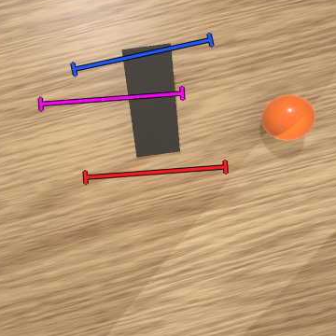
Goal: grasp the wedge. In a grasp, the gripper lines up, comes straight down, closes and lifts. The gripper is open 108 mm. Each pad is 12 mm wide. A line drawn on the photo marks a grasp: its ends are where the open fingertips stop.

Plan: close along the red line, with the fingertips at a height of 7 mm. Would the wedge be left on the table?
Yes
